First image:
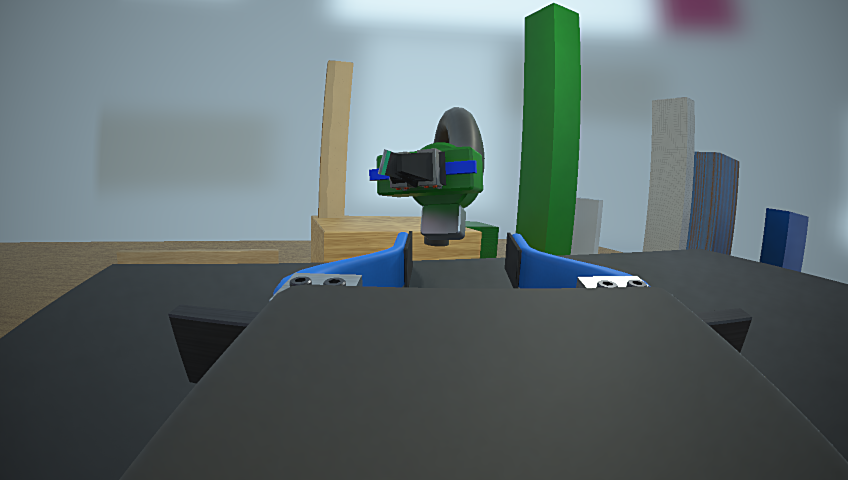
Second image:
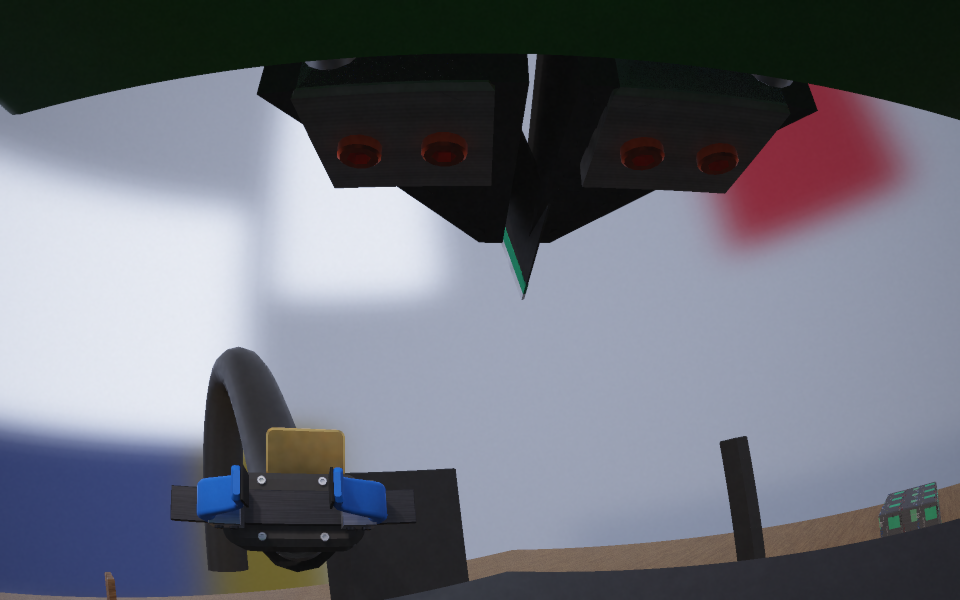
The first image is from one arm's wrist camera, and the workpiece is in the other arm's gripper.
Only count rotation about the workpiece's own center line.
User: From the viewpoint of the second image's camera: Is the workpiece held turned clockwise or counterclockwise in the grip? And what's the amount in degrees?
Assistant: Counterclockwise, 17.7 degrees

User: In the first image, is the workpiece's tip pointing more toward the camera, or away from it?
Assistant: Toward

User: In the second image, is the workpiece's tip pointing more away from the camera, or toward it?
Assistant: Away

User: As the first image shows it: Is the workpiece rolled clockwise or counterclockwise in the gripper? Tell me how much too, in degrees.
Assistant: Clockwise, 17.7 degrees
